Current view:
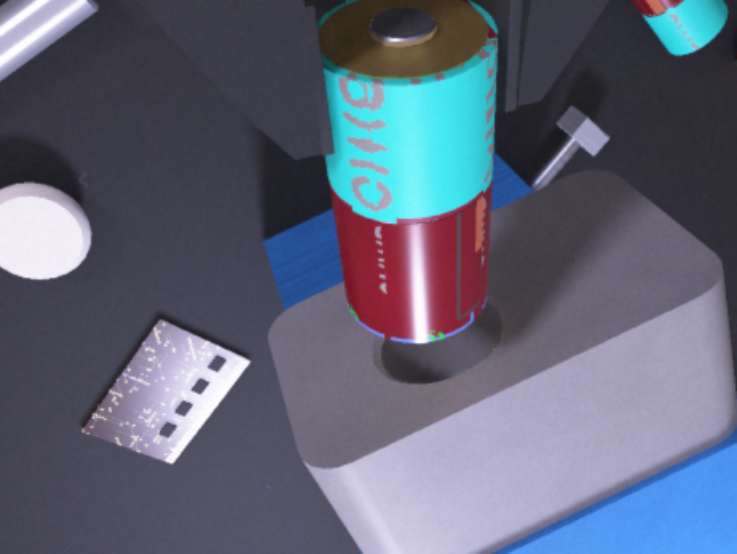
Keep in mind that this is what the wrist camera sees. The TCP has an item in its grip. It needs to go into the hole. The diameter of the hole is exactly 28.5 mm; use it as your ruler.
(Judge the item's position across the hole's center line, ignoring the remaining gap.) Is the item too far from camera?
No
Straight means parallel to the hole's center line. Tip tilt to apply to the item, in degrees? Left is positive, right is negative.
-14°
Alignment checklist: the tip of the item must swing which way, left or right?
right
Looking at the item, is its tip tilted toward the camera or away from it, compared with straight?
away
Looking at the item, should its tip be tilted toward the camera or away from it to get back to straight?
toward
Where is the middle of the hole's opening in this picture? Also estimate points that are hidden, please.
(438, 333)
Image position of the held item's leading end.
(416, 291)
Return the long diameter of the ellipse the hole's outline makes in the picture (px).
127
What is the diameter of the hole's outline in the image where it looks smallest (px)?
78
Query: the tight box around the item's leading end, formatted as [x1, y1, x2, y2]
[347, 244, 487, 344]
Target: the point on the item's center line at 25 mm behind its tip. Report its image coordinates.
(411, 180)
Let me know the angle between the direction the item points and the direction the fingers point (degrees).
0
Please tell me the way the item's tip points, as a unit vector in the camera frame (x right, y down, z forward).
[0.04, 0.65, 0.76]
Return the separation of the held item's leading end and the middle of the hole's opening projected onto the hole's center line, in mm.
26.2
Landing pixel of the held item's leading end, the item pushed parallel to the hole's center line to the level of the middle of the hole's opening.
(457, 389)
